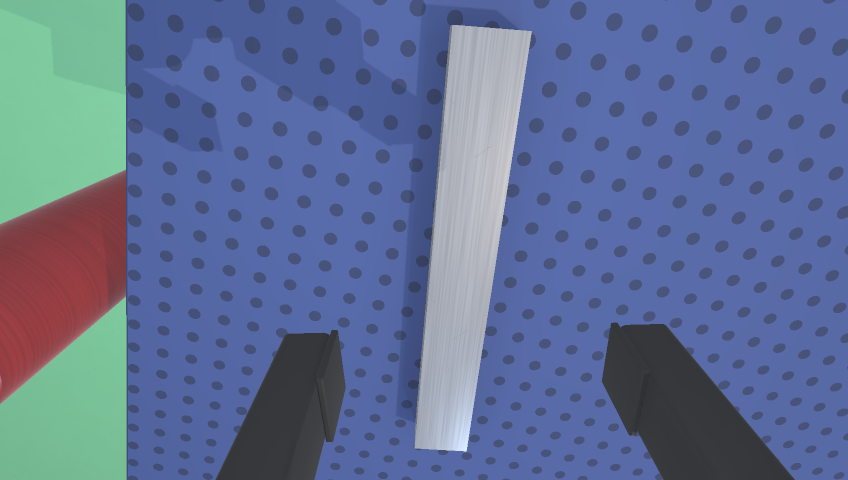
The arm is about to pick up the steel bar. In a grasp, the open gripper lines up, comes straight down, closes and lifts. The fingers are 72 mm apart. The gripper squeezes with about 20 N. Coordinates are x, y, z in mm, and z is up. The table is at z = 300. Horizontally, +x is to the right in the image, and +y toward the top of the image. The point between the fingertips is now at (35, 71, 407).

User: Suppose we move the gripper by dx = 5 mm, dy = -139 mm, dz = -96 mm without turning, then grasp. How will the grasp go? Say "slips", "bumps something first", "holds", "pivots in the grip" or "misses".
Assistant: pivots in the grip

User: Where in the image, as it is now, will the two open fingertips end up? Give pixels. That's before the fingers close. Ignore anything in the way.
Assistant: (395, 442) and (516, 440)

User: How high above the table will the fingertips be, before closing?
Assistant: 11 mm

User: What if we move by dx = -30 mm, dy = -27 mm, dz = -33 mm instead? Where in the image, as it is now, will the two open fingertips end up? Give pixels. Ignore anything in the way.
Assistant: (282, 358) and (478, 353)

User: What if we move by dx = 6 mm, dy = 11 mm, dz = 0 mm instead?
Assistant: (362, 326) and (635, 319)

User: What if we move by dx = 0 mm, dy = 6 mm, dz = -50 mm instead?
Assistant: (364, 259) and (558, 253)
